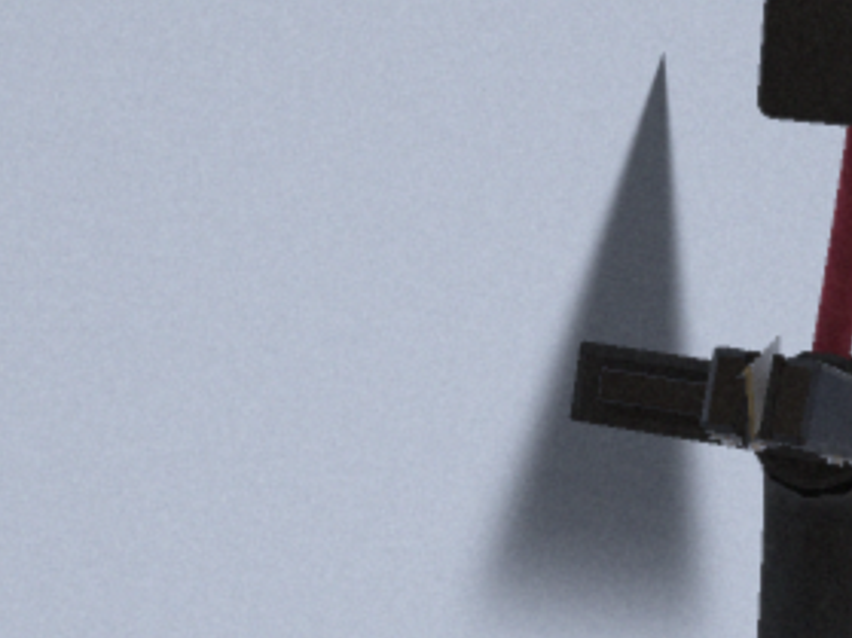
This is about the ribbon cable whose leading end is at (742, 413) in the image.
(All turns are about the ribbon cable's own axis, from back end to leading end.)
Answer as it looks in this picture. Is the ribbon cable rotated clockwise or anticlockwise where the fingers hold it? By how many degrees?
12° anticlockwise
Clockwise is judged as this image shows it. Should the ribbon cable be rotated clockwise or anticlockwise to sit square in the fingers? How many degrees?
12° clockwise
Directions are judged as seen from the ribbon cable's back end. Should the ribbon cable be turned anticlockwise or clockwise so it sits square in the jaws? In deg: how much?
12° anticlockwise
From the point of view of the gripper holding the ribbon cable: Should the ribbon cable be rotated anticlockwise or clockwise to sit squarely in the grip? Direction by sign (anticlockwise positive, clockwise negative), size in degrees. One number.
12
